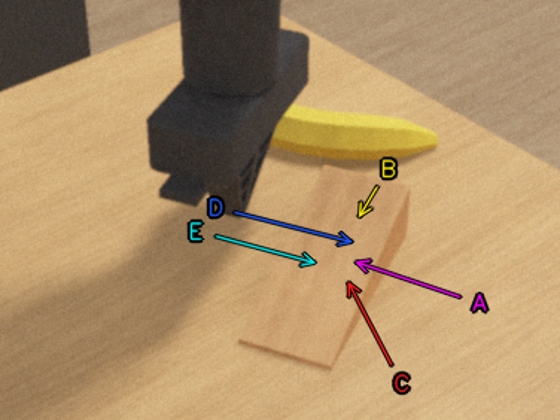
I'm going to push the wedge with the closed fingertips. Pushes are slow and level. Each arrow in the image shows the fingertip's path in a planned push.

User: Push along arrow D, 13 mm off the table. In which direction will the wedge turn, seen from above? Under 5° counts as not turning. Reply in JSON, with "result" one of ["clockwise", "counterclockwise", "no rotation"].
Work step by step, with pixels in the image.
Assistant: The push goes from (234, 212) to (350, 241).
In the image, it goes mostly right.
The center of mass is at (338, 251).
The push's line passes above the center of mass.
Pushing right, above the center of mass, turns it clockwise.
Answer: {"result": "clockwise"}
